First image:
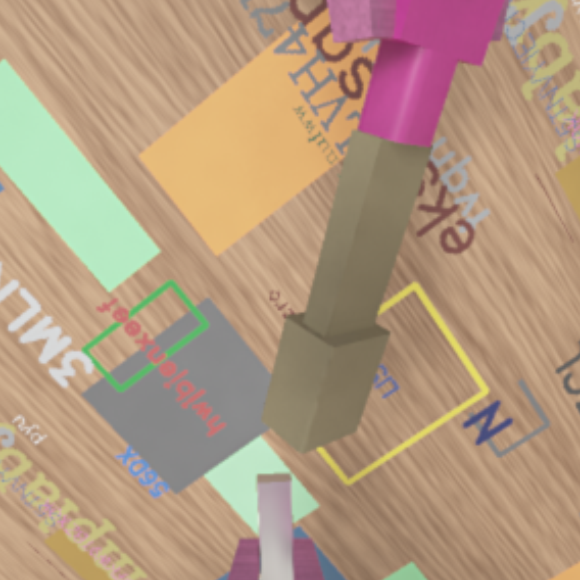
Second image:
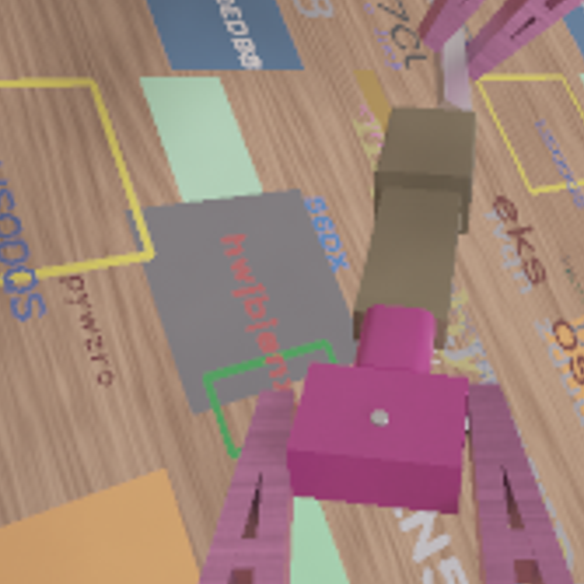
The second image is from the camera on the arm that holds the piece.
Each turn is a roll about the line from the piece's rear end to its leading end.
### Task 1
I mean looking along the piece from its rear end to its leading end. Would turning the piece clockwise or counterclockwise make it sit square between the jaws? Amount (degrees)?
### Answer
1 degree counterclockwise
